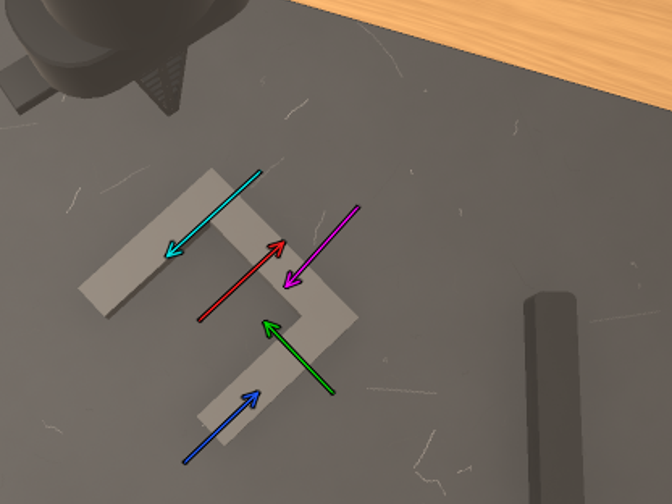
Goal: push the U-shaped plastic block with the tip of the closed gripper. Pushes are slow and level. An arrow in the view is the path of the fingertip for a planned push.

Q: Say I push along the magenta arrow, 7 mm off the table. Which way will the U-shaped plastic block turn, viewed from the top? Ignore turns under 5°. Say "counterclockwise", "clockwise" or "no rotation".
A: clockwise
